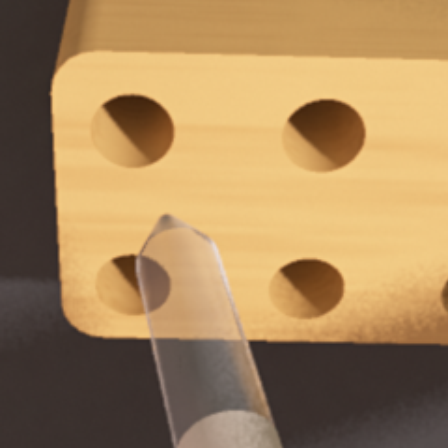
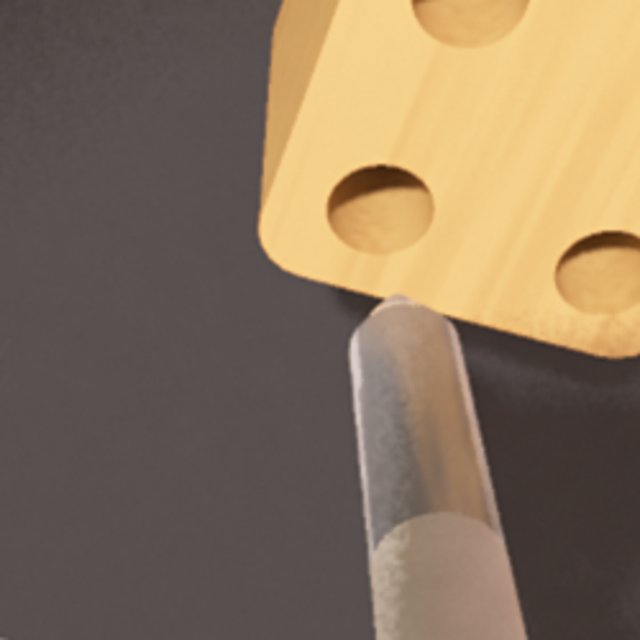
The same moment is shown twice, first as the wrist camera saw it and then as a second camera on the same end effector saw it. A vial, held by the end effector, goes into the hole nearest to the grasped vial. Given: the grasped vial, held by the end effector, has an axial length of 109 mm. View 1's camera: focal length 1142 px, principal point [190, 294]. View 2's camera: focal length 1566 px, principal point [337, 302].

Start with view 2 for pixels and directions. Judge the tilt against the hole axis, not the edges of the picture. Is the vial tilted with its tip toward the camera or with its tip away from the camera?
It's tilted 9° with its tip away from the camera.

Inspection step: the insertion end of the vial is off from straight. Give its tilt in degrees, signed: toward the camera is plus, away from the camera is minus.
-9°

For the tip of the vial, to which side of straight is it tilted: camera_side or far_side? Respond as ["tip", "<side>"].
["tip", "far_side"]

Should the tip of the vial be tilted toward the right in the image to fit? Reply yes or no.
yes

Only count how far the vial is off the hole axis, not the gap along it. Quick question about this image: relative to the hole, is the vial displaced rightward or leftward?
It's displaced rightward.

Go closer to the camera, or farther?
Farther.

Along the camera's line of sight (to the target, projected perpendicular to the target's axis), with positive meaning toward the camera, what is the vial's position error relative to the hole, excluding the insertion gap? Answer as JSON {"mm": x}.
{"mm": 6.9}

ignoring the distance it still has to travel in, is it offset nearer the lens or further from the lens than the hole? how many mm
nearer the lens, 6.9 mm
